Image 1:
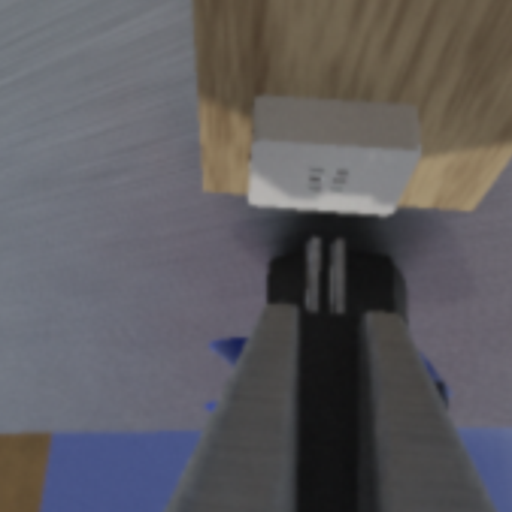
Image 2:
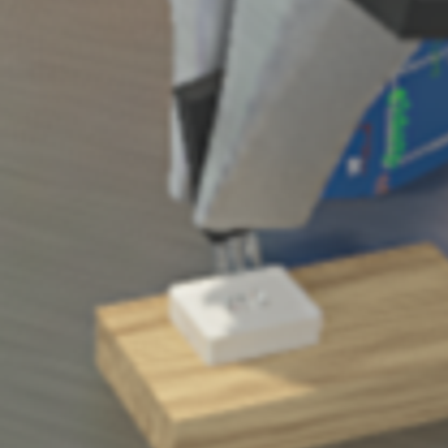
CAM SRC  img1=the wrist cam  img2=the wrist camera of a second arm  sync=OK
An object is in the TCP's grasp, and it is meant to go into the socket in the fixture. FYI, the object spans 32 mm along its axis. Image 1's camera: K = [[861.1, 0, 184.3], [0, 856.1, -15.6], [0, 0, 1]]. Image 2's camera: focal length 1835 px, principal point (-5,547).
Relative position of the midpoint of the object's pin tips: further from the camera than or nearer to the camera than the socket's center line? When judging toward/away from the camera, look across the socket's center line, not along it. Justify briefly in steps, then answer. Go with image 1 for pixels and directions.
Image 1: tip at (325,241), socket at (327,180)
Image 2: tip at (239,267), socket at (244,301)
Let g be the gap along the axis, d the offset away from image 1's camera, and s the offset to the right in image 1
s ≈ -0.2 mm
In image 1 it looks 6.3 mm out along the axis: 0.93 g + 0.36 d = 6.3
In image 2 it looks -1.2 mm across the axis (right is positive): -0.87 d + 0.5 s = -1.2
Solving: g = 6.3 mm, d = 1.3 mm
Answer: further

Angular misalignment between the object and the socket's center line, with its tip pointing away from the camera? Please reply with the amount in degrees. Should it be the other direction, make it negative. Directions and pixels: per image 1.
-11

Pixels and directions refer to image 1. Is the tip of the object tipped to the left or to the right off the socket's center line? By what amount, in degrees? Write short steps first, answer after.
Tip at (325,241)
20 mm back along its center line: (321,451)
If it were straight, that would be at (325,452)
The difference has a component of 4.6 px to the left
At about 10.61 px/mm, that's 4.6 / 10.61 = 0.4 mm
Its back end leans asin(0.4 / 20) = 1° that way, so its tip points to the right
Answer: right, 1 degree

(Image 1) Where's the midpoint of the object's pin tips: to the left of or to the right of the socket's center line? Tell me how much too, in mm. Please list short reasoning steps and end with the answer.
Tip at (325,241), socket at (327,180)
Gap along the axis ≈ 6.3 mm
Pushed straight in, it lands at (325,184)
Its miss has a component of 2.0 px to the left
Scale that way ≈ 9.22 px/mm
Offset = 2.0 / 9.22 = 0.2 mm
Answer: left, 0.2 mm
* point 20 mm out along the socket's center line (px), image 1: (327,377)
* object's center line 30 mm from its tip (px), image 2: (208,97)
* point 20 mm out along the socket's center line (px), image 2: (249,187)
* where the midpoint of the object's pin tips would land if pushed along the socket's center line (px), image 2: (237,302)
